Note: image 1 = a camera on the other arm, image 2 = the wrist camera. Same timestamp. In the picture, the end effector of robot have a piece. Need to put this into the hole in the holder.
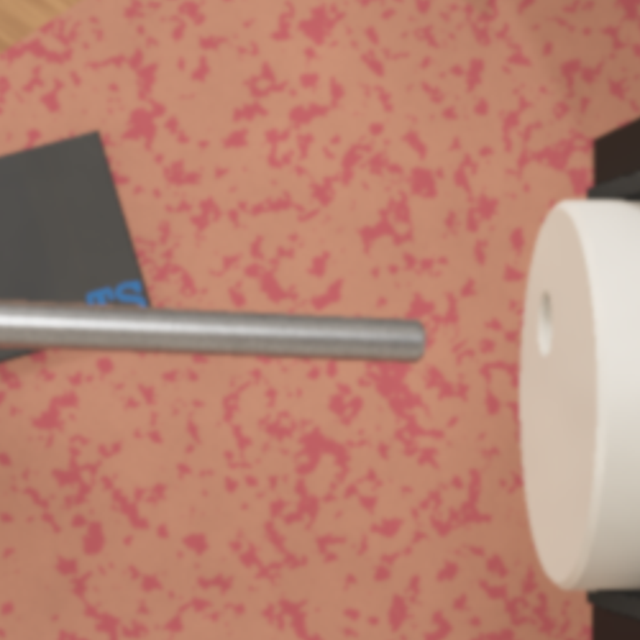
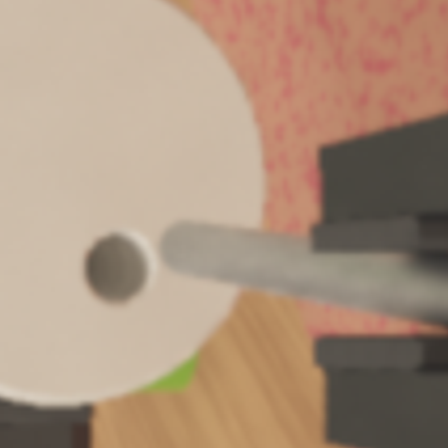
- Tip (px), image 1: (422, 341)
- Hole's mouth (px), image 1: (545, 323)
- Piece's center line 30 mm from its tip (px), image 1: (109, 328)
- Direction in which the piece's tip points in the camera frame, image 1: [0.98, 0.04, 0.20]
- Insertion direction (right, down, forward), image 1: [0.99, 0.01, 0.11]
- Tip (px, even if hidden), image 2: (183, 247)
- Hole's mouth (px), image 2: (118, 267)
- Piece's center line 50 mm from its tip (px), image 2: (397, 282)
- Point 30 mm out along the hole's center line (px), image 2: (255, 275)
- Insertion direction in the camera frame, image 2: [-0.29, -0.01, 0.96]
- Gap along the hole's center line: 12 mm
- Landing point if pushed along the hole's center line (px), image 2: (133, 245)
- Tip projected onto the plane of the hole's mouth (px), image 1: (542, 342)

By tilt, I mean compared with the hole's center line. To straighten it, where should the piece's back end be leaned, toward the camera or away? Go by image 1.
It should be leaned away from the camera.

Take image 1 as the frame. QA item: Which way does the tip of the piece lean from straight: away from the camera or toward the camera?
The tip leans 6° away from the camera.

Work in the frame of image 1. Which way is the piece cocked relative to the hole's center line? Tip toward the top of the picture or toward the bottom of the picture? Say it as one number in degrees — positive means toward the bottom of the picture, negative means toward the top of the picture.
2

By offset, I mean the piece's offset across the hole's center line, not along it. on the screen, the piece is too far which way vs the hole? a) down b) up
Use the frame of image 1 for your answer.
a

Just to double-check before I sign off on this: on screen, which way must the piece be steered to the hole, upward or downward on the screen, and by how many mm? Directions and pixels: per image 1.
Upward, 2 mm

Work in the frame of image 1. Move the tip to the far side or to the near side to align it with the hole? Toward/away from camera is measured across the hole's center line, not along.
Near side

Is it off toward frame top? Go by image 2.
Yes

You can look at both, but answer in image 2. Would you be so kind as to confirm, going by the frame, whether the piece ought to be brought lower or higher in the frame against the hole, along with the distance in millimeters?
Lower, 2 mm
